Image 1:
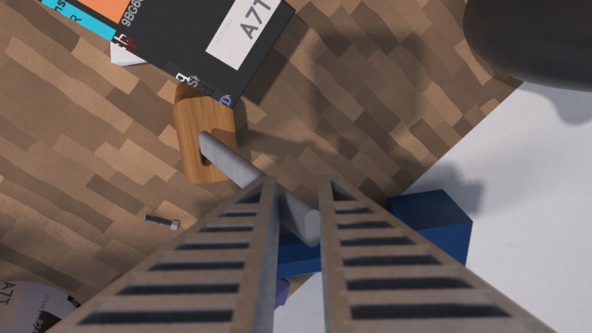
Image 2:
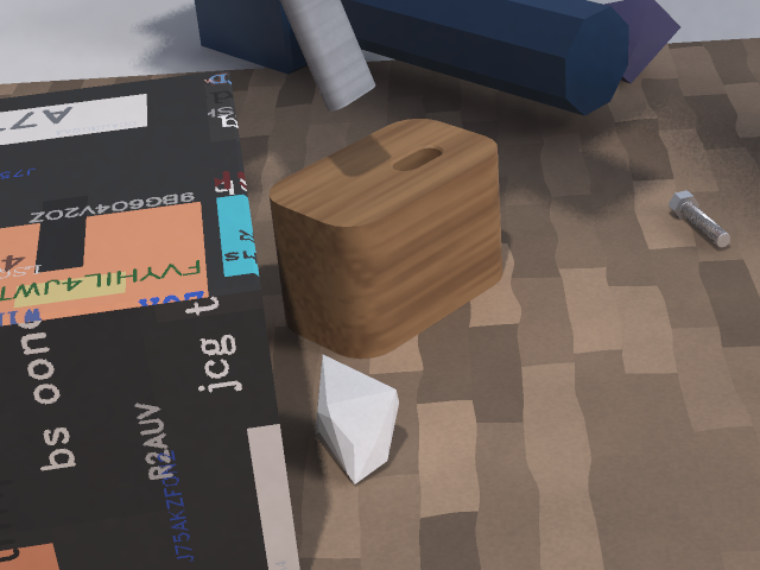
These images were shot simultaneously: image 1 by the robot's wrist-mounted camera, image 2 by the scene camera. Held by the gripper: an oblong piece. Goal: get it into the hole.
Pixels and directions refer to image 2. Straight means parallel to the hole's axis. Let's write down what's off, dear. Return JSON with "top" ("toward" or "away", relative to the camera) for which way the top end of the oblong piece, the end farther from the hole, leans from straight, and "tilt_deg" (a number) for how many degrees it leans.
{"top": "away", "tilt_deg": 9}
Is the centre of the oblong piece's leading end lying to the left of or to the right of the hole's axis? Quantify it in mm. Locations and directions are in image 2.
10.3 mm left
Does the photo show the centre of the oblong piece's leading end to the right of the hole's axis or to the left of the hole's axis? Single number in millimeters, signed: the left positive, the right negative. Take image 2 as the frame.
10.3
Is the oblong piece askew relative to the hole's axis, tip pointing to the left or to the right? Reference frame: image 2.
right
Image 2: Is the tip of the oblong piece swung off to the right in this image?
Yes.
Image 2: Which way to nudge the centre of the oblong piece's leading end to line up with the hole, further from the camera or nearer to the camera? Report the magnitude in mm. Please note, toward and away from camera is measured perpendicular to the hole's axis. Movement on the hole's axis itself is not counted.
8.5 mm further
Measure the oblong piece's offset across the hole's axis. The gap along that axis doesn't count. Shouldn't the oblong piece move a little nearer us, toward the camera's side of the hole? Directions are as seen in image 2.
No
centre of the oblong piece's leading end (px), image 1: (204, 143)
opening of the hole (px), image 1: (206, 155)
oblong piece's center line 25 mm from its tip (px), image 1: (228, 161)
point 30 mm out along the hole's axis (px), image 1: (208, 190)
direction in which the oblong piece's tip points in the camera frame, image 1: [-0.48, -0.29, 0.82]
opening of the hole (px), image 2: (417, 157)
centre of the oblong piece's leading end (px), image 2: (351, 97)
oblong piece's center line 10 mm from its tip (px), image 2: (328, 42)
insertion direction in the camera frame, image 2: [0.08, 0.86, 0.51]
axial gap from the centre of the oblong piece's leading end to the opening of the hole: 16.1 mm
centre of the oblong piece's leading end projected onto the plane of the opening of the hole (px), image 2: (359, 184)
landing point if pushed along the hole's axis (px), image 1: (204, 127)
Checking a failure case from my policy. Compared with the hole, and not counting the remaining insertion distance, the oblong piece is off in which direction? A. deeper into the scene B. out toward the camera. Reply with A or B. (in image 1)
B
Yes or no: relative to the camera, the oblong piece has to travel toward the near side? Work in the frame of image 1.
No
